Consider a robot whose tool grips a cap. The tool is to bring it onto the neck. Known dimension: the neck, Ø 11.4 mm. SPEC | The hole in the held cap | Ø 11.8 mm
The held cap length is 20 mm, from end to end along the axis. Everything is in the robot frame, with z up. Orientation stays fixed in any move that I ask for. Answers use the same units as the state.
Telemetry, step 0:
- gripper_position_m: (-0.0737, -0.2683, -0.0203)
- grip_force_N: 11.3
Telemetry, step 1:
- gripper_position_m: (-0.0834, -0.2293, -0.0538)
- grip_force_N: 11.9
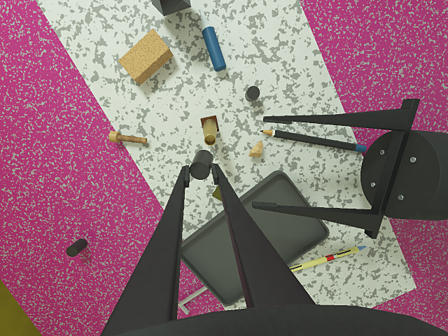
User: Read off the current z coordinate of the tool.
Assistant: -0.0538
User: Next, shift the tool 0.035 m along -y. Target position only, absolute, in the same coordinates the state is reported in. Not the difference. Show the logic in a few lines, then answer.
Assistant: Now at (-0.0834, -0.2293, -0.0538)
Move by (0.0000, -0.0350, 0.0000)
x: -0.0834 + 0.0000 = -0.0834
y: -0.2293 - 0.0350 = -0.2643
z: -0.0538 + 0.0000 = -0.0538
=> (-0.0834, -0.2643, -0.0538)
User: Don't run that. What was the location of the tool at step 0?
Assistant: (-0.0737, -0.2683, -0.0203)
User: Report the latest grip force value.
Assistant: 11.9 N
